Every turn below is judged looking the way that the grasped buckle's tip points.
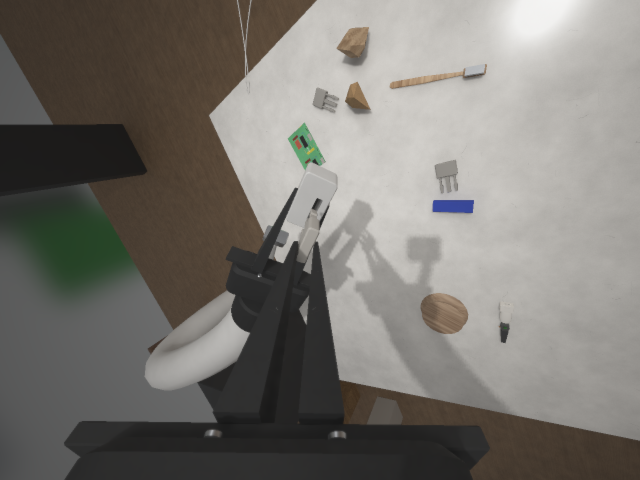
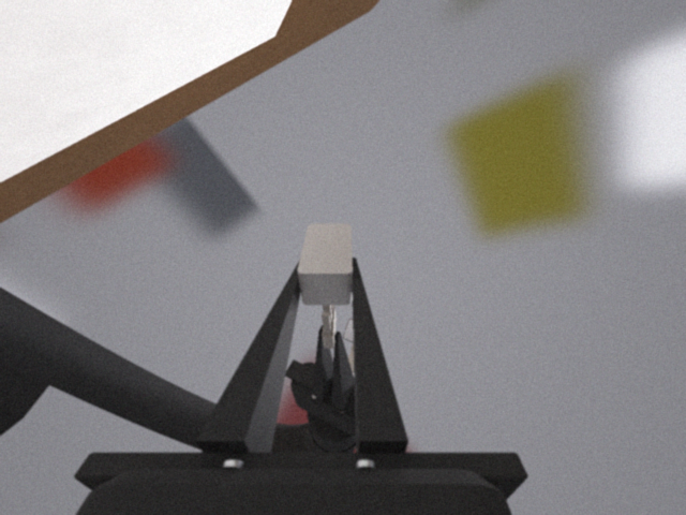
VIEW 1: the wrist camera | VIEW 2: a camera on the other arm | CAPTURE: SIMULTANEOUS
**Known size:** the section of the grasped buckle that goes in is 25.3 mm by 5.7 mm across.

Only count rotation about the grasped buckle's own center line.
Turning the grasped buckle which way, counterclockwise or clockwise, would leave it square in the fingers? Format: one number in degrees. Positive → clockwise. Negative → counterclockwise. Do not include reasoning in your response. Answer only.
-23
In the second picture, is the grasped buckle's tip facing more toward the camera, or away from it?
Toward
